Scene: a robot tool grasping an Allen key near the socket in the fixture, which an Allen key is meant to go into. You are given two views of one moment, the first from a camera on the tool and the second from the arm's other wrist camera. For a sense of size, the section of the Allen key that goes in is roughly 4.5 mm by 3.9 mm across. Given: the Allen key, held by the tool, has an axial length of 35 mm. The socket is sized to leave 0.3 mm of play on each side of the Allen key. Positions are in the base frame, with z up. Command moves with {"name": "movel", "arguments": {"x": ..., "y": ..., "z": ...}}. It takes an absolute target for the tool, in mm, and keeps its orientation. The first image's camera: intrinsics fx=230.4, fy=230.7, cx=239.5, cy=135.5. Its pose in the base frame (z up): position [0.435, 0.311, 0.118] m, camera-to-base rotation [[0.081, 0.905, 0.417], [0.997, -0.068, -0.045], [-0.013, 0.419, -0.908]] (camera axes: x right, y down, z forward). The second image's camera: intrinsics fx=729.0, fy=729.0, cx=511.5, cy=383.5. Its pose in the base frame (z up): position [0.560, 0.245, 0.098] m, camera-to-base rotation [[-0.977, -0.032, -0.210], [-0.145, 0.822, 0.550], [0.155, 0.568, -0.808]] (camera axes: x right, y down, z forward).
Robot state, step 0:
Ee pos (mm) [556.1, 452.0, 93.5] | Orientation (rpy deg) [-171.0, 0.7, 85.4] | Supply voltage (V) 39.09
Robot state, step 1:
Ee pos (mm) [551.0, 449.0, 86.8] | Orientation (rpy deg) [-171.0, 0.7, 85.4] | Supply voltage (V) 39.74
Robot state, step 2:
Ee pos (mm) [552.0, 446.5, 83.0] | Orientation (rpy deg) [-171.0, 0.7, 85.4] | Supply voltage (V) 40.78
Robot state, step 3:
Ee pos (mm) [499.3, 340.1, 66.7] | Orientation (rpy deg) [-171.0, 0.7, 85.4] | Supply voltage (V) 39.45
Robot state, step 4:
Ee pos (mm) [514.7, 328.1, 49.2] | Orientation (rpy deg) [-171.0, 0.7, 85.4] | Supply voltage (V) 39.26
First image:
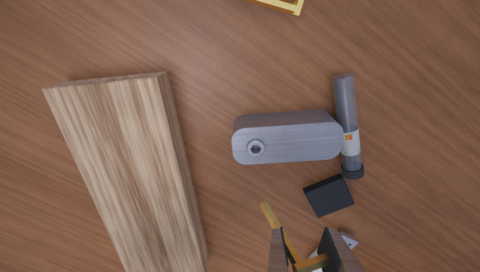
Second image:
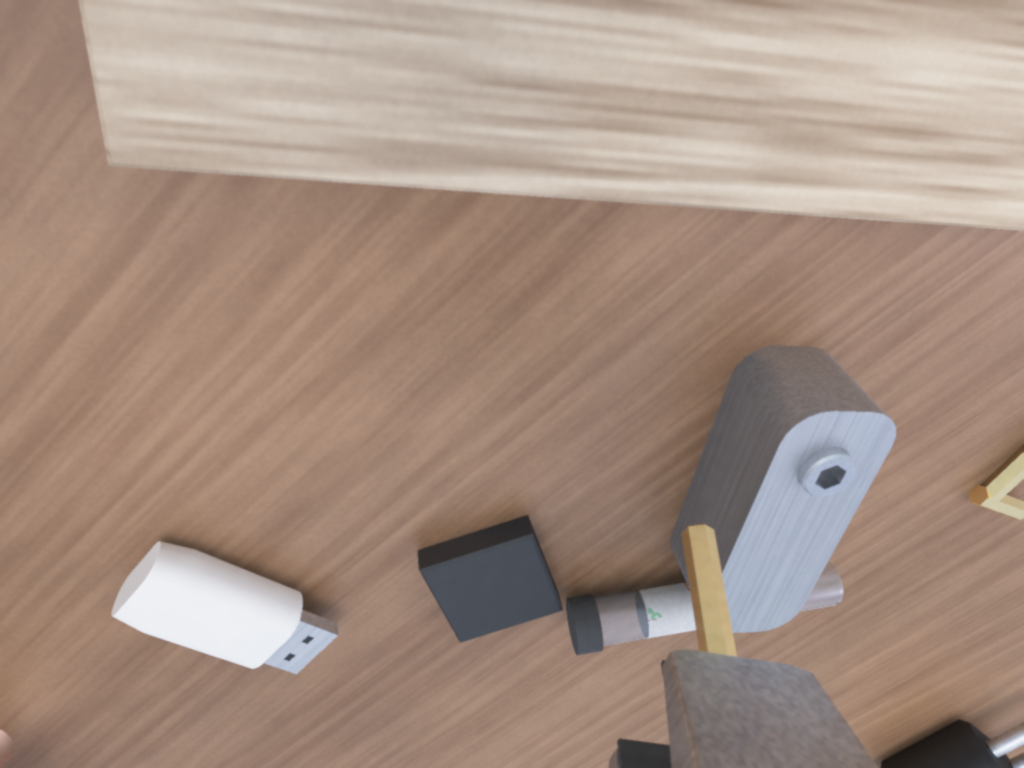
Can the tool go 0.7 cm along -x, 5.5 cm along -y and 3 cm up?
{"name": "movel", "arguments": {"x": 507.7, "y": 273.1, "z": 79.2}}
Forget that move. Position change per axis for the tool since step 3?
[15.4, -12.0, -17.5]
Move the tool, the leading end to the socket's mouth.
{"name": "movel", "arguments": {"x": 489.2, "y": 326.0, "z": 40.3}}
